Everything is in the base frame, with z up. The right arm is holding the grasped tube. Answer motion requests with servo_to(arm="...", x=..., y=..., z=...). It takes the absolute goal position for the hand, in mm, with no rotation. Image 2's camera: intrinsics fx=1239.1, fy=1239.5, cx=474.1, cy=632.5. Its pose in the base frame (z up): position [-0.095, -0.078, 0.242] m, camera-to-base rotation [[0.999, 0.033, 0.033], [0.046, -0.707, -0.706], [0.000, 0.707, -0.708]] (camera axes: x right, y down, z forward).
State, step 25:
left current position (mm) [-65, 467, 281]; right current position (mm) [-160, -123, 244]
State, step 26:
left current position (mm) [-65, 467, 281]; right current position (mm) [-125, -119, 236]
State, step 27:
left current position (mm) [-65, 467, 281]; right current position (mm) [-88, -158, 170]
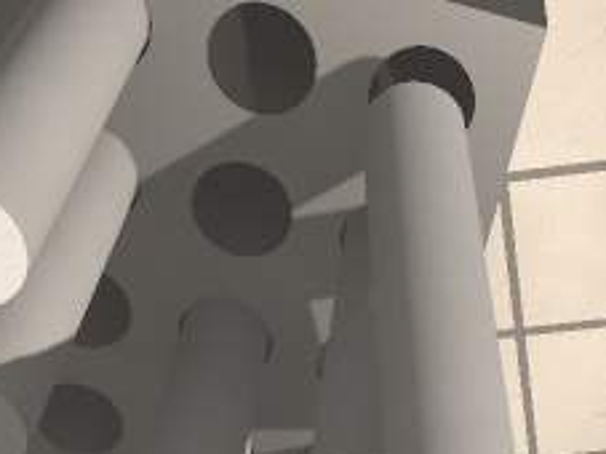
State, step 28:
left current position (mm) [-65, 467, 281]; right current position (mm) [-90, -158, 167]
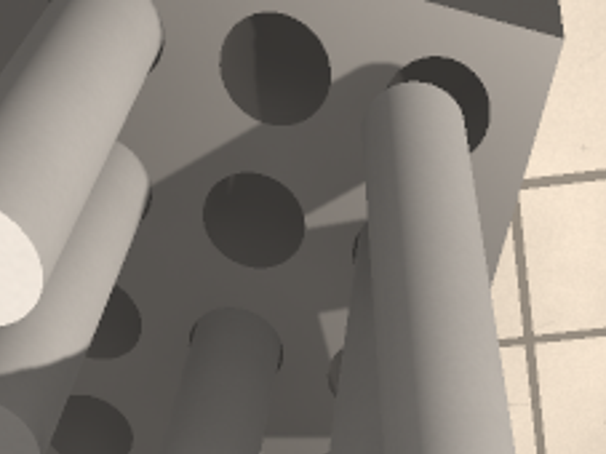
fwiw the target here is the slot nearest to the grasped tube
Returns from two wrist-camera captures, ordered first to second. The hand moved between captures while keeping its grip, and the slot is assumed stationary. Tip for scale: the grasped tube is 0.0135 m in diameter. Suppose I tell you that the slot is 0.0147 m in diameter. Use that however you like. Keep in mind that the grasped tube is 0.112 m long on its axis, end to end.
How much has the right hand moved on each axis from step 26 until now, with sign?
[35, -39, -69]

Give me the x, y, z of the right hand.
[-90, -158, 167]
